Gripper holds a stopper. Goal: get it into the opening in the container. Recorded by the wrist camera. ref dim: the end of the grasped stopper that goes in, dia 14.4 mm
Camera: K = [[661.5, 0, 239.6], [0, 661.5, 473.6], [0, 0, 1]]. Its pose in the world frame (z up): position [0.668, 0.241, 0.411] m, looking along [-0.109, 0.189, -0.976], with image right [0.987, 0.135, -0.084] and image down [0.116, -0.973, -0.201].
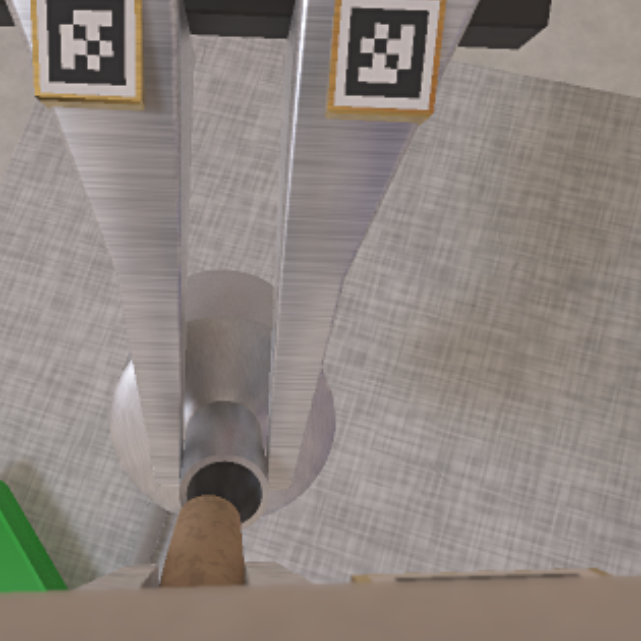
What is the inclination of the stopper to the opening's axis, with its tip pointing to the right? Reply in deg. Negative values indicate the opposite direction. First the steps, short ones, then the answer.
Tip at [209, 522]
20 mm back along its center line: [202, 583]
If it were straight, that would be at [207, 583]
The difference has a component of 4.8 px to the left
At about 5.72 px/mm, that's 4.8 / 5.72 = 0.8 mm
Its rear end leans asin(0.8 / 20) = 2° that way, so its tip points to the right
Final answer: 2

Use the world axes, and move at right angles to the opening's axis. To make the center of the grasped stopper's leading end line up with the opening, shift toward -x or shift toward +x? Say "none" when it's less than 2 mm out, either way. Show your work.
Move to the right ≈ 3.1 mm, along [0.98, 0.14, -0.12]
Move away from the viewer ≈ -5.5 mm, along [0.03, -0.77, -0.63]
x: 3.1 × 0.98 + -5.5 × 0.03 = 2.9 mm
Final answer: +x

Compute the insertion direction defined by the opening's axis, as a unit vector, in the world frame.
[-0.18, 0.62, -0.76]

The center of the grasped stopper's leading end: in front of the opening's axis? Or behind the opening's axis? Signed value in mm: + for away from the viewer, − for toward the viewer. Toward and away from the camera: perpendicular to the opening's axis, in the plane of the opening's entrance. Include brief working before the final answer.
Tip at [209, 522], opening at [224, 495]
Gap along the axis ≈ 1.6 mm
Pushed straight in, it lands at [209, 518]
Its miss has a component of 23.3 px away from the viewer
Scale that way ≈ 4.26 px/mm
Offset = 23.3 / 4.26 = 5.5 mm
Final answer: 5.5

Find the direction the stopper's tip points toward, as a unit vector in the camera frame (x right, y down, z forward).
[0.01, -0.47, 0.88]

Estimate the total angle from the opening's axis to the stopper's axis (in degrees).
2
